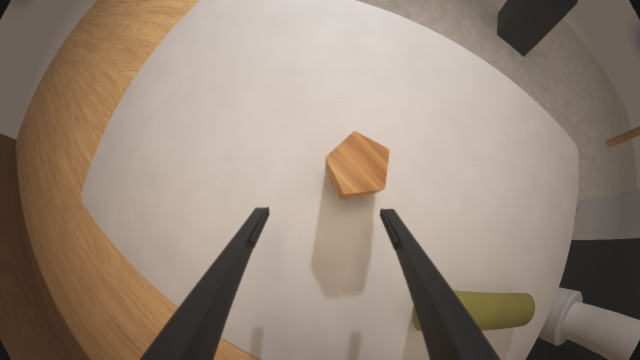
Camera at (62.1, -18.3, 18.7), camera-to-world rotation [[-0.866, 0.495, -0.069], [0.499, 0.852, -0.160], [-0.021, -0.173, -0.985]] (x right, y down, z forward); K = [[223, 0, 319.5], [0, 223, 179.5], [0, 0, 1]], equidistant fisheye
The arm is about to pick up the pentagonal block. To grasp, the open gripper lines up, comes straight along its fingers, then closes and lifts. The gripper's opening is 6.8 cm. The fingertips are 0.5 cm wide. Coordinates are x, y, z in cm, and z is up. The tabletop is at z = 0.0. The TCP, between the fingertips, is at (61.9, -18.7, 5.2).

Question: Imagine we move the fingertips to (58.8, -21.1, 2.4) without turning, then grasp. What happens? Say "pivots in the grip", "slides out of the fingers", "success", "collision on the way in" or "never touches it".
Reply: success

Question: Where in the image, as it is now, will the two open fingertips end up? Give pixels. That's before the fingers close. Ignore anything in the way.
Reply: (299, 164) and (387, 165)

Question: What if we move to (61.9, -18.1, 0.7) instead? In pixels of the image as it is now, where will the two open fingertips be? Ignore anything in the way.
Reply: (286, 218) and (369, 219)

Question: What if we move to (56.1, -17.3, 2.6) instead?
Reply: (356, 189) and (438, 189)

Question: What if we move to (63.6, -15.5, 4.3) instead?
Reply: (274, 265) and (377, 266)

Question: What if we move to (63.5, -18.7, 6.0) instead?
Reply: (244, 222) and (360, 225)
